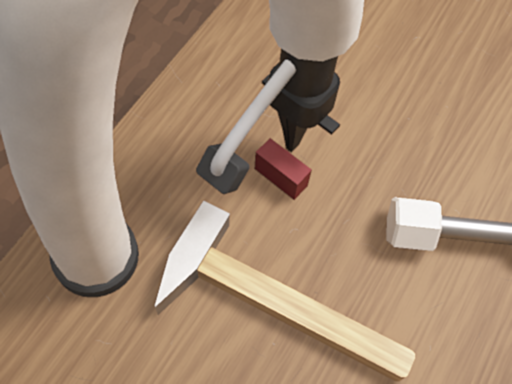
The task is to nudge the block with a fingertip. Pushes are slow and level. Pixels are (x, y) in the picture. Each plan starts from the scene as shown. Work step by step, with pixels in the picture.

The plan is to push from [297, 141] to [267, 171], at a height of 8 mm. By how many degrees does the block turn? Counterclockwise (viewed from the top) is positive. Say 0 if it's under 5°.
Center of mass: [282, 169]
Looking along the push, its line passes 14 mm right of the center of mass.
Pushing on the right turns it counterclockwise.
Answer: 48

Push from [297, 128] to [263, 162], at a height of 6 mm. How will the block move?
Center of mass: [282, 169]
Looking along the push, its line passes 25 mm right of the center of mass.
Pushing on the right turns it counterclockwise.
Answer: It slides, and turns counterclockwise by about 35° (seen from above).

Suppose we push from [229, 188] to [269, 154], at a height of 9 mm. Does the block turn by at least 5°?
Center of mass: [282, 169]
Looking along the push, its line passes 27 mm left of the center of mass.
Pushing on the left turns it clockwise.
Answer: Yes

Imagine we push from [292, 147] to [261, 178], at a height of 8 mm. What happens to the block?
Center of mass: [282, 169]
Looking along the push, its line passes 13 mm right of the center of mass.
Pushing on the right turns it counterclockwise.
Answer: It slides, and turns counterclockwise by about 60° (seen from above).
